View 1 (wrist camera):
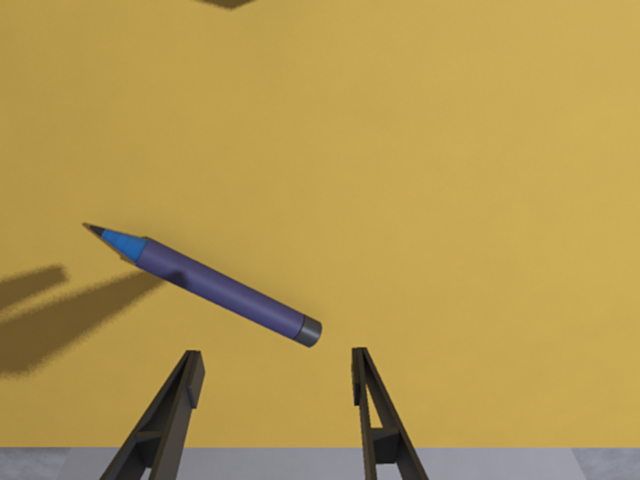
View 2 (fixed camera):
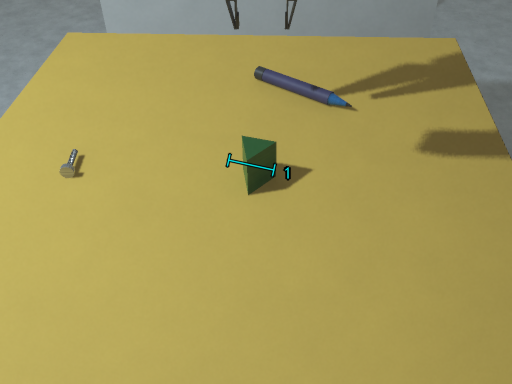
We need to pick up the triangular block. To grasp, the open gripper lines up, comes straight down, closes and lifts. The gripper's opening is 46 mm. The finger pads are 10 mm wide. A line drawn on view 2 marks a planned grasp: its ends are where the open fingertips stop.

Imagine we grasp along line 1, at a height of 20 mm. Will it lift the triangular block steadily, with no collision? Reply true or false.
true
